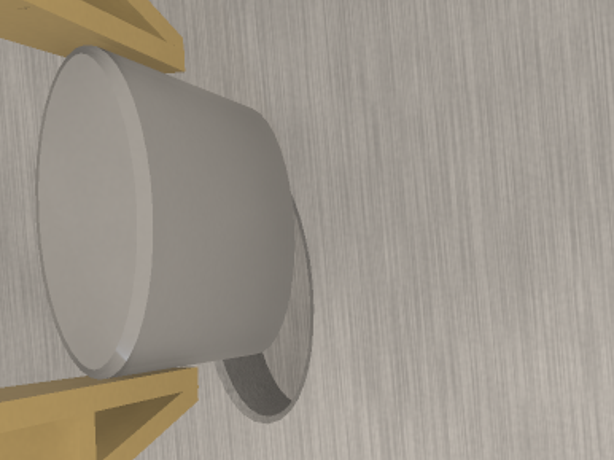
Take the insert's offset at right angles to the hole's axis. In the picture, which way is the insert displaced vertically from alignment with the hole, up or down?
Up

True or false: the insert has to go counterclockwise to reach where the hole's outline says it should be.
True.

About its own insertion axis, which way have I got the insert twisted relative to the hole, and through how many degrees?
Clockwise, through 3 degrees.

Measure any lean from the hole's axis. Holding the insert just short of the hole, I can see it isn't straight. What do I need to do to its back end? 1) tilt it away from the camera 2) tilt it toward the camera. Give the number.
1

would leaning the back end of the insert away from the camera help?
yes
